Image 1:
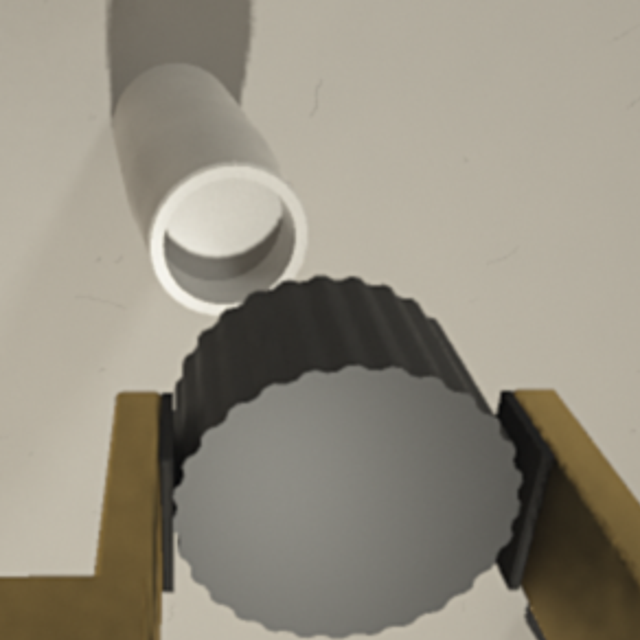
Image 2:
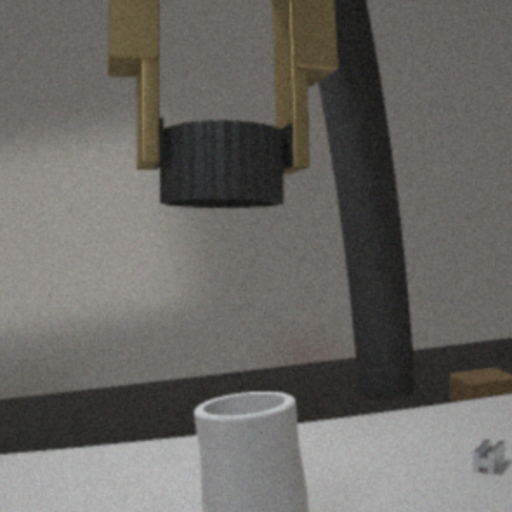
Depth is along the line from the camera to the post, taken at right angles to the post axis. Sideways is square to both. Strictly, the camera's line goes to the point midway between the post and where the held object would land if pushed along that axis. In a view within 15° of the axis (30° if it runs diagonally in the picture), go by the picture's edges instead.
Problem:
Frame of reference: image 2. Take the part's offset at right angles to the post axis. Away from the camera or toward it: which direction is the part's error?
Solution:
Toward the camera.
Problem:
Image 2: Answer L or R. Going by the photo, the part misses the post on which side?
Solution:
R
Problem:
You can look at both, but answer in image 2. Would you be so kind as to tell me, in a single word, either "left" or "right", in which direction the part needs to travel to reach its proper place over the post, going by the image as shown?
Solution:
left
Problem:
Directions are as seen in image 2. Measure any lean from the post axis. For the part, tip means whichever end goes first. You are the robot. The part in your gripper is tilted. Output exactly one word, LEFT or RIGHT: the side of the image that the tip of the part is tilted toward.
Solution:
LEFT
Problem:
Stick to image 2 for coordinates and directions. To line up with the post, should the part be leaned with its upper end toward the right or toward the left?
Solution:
Its upper end should be leaned toward the left.
